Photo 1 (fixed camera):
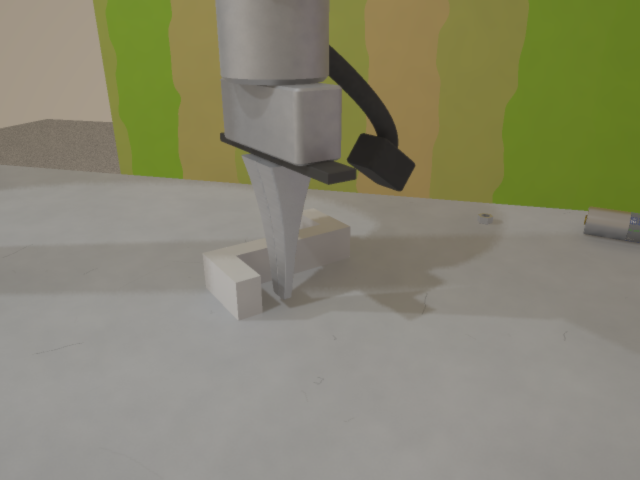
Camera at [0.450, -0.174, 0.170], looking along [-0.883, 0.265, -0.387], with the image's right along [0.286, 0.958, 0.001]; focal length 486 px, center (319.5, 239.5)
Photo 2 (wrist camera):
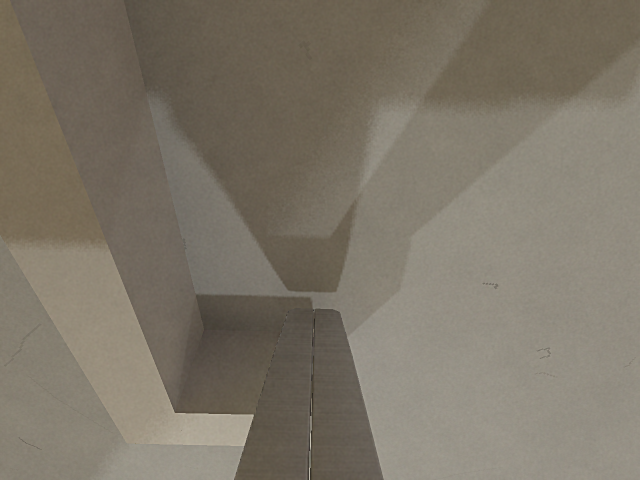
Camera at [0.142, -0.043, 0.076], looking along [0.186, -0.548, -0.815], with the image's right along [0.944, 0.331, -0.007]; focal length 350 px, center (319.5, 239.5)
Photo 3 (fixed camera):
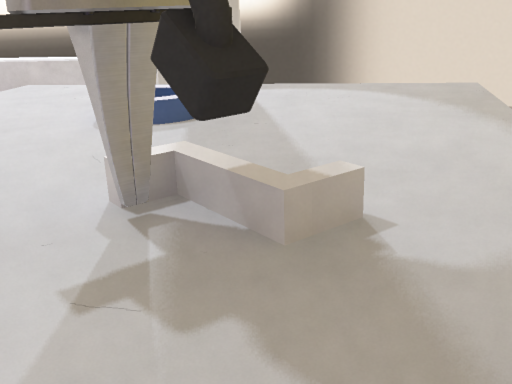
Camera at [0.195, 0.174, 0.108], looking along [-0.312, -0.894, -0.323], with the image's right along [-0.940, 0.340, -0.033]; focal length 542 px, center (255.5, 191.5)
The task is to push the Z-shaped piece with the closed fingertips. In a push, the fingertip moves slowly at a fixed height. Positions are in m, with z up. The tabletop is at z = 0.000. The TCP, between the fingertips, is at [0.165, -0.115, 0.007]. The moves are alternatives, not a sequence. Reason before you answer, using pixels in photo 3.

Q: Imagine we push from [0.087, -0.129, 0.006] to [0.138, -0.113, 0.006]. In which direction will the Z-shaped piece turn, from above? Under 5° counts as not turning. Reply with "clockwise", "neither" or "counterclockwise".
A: Center of mass: [227, 185]
Path: [259, 179] to [183, 198]
Looking along the push, its line passes 0.016 m right of the center of mass.
Pushing on the right turns it counterclockwise.
Answer: counterclockwise

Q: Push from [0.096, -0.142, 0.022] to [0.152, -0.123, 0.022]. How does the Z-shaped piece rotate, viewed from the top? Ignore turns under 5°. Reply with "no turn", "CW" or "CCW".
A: Center of mass: [227, 185]
Path: [236, 151] to [153, 170]
Looking along the push, its line passes 0.030 m right of the center of mass.
Pushing on the right turns it counterclockwise.
Answer: CCW

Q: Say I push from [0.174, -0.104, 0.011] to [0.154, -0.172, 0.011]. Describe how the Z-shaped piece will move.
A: Center of mass: [227, 185]
Path: [119, 205] to [139, 167]
Looking along the push, its line passes 0.057 m left of the center of mass.
Pushing on the left turns it clockwise.
Answer: It slides, and turns clockwise by about 25° (seen from above).
